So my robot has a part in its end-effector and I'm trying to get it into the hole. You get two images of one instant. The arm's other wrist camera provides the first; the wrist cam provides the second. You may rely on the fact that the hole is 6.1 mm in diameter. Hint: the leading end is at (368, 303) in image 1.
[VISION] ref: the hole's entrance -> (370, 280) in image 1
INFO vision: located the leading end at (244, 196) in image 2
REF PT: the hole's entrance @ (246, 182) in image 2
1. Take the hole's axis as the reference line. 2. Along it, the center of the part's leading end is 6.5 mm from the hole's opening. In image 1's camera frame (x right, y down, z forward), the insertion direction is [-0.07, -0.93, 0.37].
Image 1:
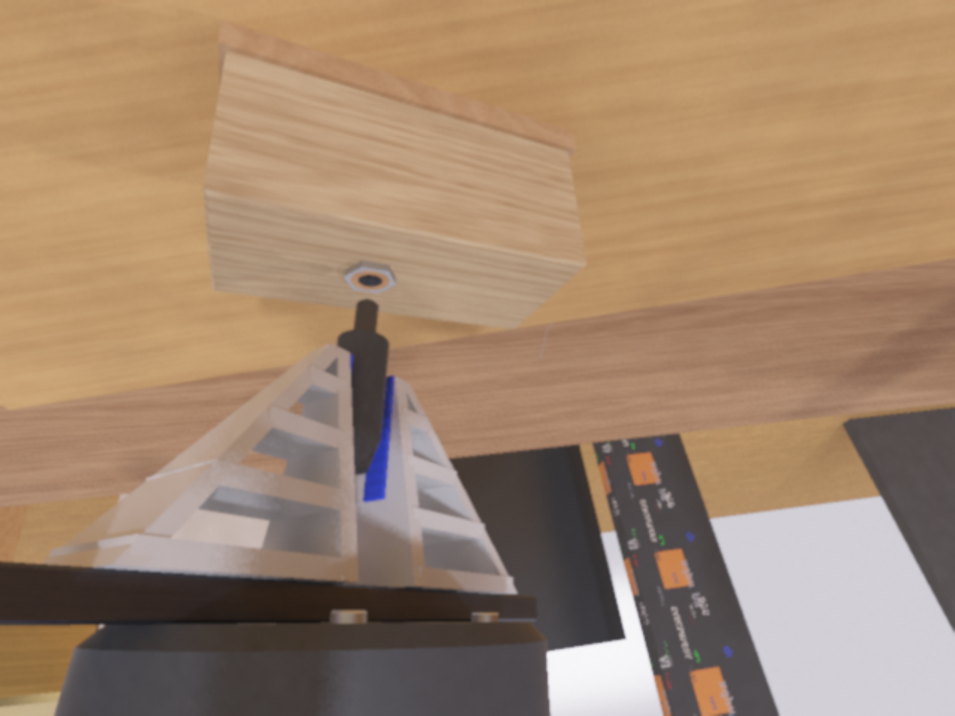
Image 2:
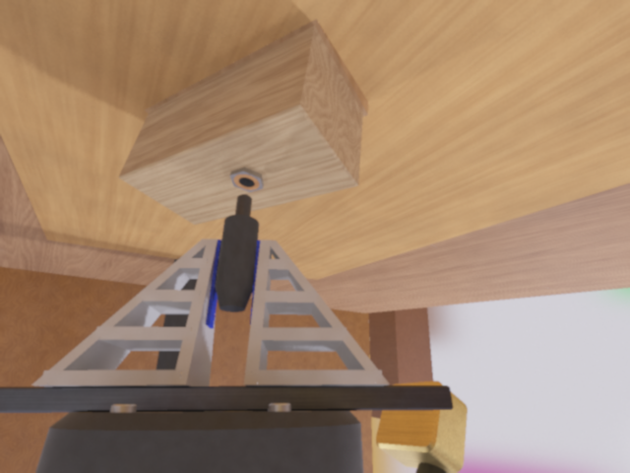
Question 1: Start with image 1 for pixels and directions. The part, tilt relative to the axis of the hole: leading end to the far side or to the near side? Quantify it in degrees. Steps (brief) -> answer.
If it were straight, the part would be seen about 62° from end-on
It's seen about 58° from end-on
Its rear end leans 62 - 58 = 4° to the near side, so its leading end points to the far side
So: Far side, 4°
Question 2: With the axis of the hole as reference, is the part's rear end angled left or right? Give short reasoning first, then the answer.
Leading end at (368, 303)
30 mm back along its center line: (354, 418)
If it were straight, that would be at (365, 421)
The difference has a component of 10.9 px left
At about 4.64 px/mm, that's 10.9 / 4.64 = 2.3 mm
Its rear end leans asin(2.3 / 30) = 4° that way, so its leading end points right
So: Left
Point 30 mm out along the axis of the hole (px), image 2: (228, 254)
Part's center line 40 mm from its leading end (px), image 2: (232, 304)
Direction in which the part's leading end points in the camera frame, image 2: [-0.01, -0.89, 0.46]
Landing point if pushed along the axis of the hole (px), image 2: (248, 182)
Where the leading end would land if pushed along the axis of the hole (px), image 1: (368, 279)
